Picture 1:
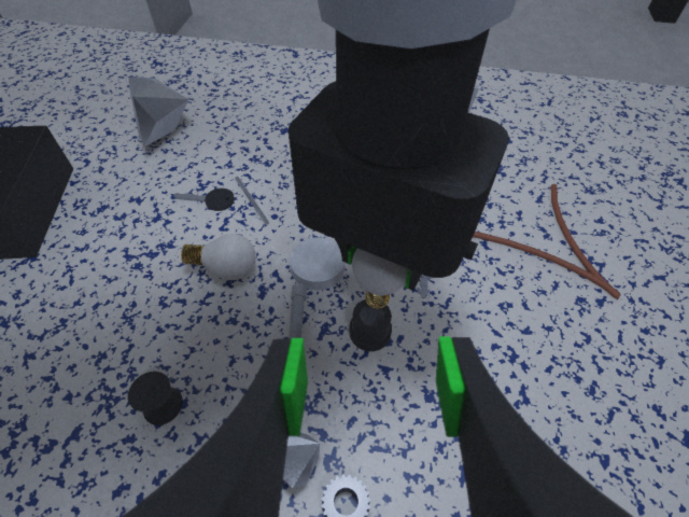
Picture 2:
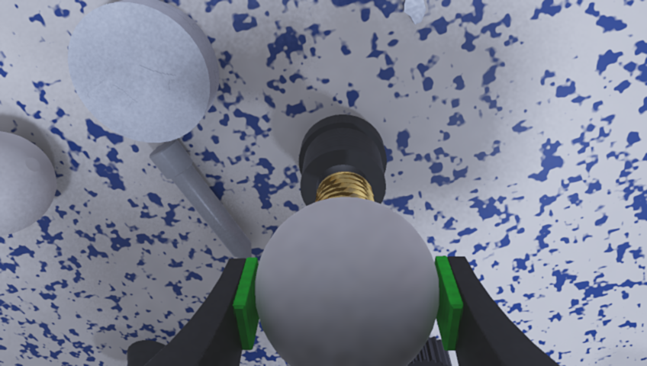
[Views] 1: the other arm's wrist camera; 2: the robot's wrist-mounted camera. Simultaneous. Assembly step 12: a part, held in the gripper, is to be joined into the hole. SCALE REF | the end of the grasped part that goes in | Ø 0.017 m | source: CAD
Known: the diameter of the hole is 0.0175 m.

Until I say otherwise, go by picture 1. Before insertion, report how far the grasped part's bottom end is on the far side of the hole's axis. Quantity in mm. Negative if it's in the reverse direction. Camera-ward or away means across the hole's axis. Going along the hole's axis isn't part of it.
5.2
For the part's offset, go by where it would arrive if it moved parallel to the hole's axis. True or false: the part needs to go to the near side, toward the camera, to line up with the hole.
True
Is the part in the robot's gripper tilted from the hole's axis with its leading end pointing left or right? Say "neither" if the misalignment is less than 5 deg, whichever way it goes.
neither
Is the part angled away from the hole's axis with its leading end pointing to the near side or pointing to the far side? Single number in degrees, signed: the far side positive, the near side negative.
-2
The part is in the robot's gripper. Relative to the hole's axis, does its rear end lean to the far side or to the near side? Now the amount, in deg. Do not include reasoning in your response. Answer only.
2 deg to the far side
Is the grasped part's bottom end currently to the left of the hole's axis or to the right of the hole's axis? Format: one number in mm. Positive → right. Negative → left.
2.3
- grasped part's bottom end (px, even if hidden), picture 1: x=377, y=299
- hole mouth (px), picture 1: x=372, y=315
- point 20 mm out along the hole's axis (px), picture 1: x=373, y=300
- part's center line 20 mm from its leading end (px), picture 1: x=379, y=282
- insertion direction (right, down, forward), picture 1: [-0.01, 0.60, 0.80]
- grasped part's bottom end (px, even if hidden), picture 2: x=344, y=195
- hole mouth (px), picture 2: x=342, y=188
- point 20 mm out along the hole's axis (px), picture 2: x=343, y=223
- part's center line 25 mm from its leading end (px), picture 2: x=345, y=247
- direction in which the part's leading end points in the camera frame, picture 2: [0.04, -0.46, 0.89]
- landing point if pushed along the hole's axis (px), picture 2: x=344, y=173
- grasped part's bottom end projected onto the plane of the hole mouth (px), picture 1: x=375, y=309
